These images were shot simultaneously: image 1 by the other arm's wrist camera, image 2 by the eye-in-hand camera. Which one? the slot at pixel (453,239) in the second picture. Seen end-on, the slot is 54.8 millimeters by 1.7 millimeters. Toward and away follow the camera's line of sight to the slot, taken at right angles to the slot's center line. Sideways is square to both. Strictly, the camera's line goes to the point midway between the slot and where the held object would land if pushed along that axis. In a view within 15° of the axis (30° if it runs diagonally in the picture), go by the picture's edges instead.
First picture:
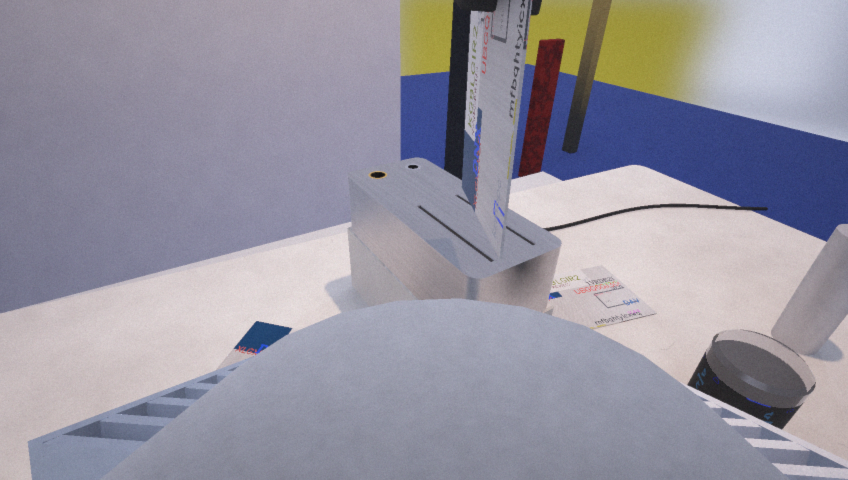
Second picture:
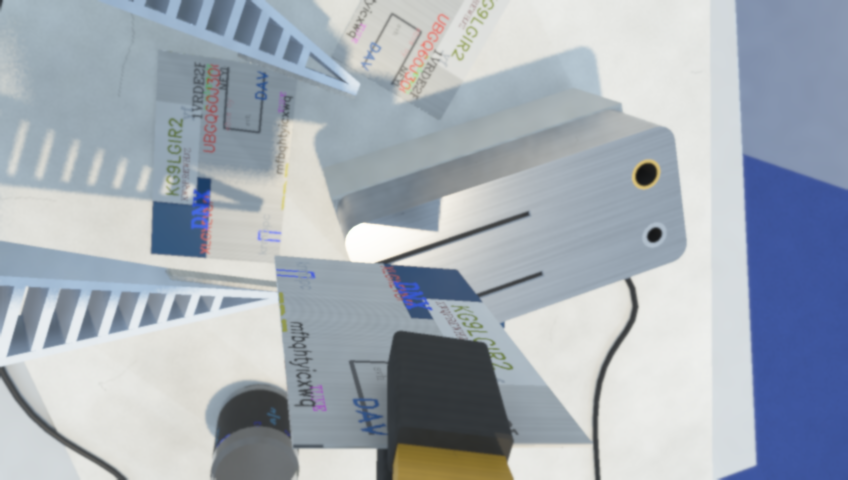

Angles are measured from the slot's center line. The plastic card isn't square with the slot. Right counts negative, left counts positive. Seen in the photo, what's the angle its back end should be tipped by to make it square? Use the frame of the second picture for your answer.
2°
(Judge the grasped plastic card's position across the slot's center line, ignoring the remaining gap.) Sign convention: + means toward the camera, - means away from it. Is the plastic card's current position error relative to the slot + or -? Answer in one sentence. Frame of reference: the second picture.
The error is +.
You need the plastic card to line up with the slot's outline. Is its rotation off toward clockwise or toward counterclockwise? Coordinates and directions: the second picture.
It's off toward clockwise.
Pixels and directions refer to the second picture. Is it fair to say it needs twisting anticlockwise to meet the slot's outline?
Yes
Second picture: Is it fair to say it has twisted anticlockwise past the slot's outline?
No
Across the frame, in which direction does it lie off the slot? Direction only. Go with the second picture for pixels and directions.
left
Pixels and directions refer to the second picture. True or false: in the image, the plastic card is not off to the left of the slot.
False
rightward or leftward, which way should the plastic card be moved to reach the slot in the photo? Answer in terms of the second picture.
rightward
